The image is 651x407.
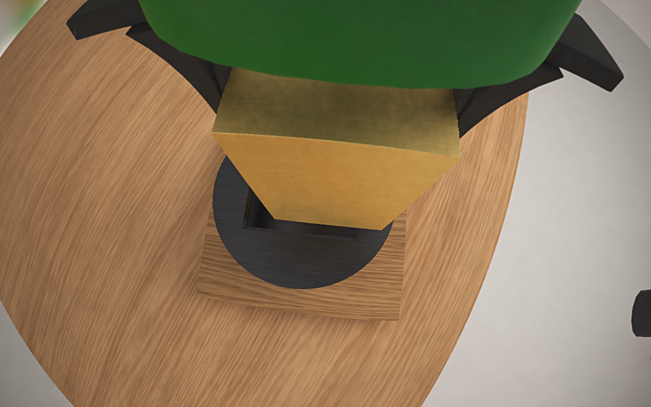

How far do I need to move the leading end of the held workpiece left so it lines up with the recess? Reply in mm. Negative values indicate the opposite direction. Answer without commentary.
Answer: 14.7

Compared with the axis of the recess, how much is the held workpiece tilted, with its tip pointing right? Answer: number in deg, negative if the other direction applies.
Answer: 0

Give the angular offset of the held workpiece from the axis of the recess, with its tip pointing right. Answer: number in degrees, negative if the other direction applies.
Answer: 0

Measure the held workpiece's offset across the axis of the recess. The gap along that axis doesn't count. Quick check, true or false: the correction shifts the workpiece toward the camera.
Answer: False

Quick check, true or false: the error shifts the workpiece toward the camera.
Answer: True
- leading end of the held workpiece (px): (331, 192)
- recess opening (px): (304, 195)
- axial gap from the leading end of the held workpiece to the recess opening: 15.1 mm
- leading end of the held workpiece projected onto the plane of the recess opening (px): (330, 199)
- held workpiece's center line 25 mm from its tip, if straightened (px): (333, 174)
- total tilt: 0 degrees
